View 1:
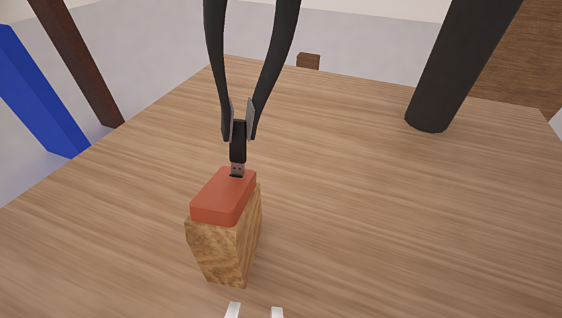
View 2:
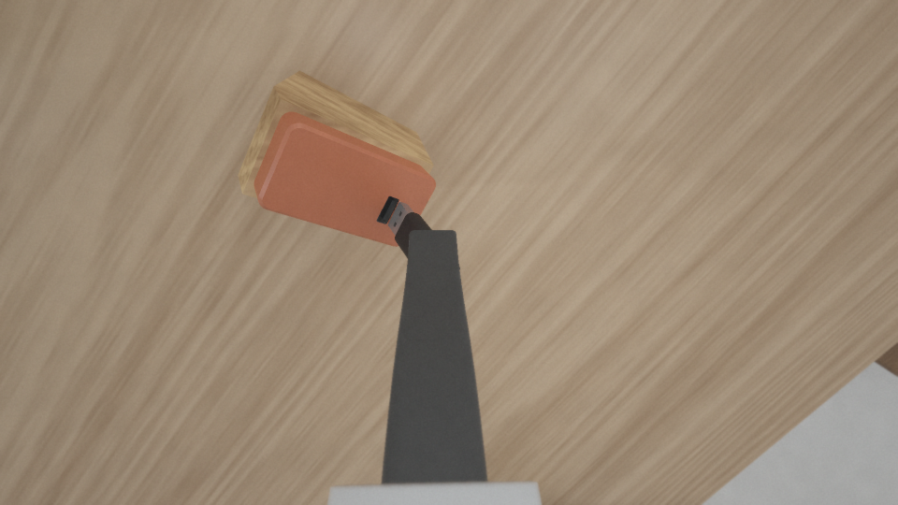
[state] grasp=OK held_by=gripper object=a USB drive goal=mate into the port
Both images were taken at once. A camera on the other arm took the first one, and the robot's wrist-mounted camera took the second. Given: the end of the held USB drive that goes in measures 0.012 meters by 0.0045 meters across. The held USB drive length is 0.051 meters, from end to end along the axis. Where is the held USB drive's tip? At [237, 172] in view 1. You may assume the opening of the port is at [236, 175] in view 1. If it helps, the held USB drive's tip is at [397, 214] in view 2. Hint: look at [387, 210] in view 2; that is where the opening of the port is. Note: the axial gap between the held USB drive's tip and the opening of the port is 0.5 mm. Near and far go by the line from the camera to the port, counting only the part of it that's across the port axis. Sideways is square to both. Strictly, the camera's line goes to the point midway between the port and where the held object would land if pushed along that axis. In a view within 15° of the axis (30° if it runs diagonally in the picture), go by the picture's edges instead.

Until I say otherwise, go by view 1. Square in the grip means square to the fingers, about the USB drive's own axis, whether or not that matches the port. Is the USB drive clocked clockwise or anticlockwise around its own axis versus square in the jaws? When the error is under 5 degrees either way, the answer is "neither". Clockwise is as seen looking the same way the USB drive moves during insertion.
Clockwise
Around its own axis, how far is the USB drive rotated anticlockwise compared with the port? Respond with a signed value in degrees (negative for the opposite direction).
1
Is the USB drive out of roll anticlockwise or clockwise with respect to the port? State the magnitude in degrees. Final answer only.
Anticlockwise, 1 degree
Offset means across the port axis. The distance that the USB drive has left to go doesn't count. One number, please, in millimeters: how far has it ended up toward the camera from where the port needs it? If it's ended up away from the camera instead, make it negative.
-4.6 mm
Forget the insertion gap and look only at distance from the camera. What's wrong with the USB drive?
Too far from the camera.
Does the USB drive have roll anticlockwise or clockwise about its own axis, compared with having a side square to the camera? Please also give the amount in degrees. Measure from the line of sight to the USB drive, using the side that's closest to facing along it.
Can't tell exactly from this view: somewhere between 41 degrees clockwise and 5 degrees clockwise. I'd look again from closer, or from another side.
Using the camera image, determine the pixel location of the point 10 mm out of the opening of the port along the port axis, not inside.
[235, 166]
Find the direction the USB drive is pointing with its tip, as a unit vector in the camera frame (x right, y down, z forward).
[-0.08, 0.90, 0.44]
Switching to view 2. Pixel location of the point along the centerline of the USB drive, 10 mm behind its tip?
[405, 225]
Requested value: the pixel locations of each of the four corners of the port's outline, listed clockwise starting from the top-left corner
[389, 196], [398, 199], [386, 223], [376, 220]
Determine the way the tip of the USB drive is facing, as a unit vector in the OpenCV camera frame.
[-0.42, -0.52, 0.75]
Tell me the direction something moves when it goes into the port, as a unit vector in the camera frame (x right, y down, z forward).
[-0.42, -0.52, 0.75]
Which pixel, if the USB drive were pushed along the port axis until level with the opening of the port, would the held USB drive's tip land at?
[397, 214]
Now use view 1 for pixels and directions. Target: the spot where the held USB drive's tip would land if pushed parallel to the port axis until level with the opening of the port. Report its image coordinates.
[237, 173]
